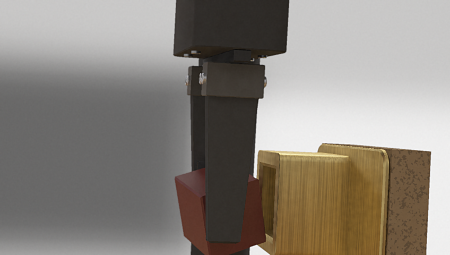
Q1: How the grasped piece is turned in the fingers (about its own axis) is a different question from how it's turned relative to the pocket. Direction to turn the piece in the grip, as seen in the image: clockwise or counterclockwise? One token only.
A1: counterclockwise
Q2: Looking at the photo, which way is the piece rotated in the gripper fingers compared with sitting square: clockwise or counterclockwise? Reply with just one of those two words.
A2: clockwise
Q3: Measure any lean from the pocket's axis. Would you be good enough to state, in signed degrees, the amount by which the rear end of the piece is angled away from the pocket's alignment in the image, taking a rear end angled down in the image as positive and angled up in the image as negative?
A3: +18°
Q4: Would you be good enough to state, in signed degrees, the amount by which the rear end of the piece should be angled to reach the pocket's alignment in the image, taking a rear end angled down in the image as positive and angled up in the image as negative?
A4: -18°
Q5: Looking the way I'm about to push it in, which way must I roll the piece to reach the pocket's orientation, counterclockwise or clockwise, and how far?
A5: Counterclockwise, 14°.
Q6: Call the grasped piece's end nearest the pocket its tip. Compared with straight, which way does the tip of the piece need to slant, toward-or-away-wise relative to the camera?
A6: Toward the camera
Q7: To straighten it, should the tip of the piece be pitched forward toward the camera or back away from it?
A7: The tip should be pitched forward toward the camera.
